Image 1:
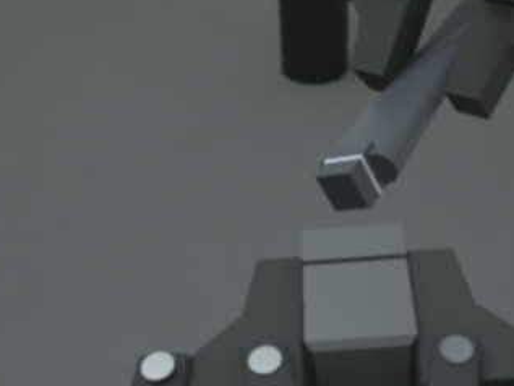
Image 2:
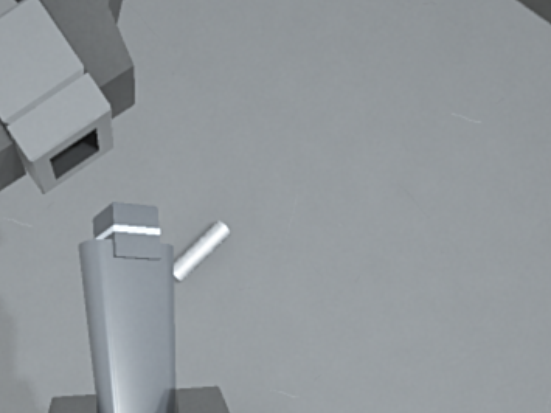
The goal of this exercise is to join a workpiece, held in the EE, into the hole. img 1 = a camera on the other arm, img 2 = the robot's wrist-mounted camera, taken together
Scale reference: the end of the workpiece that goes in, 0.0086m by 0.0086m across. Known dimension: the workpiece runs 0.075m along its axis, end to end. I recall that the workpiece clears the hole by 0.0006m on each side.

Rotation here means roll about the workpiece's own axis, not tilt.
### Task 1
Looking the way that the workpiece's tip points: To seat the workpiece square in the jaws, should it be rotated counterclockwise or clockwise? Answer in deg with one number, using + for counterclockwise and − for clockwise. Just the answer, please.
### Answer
27

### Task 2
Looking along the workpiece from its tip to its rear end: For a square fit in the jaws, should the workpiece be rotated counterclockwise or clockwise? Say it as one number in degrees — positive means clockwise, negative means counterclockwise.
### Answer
27

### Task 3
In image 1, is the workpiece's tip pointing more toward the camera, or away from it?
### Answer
Toward
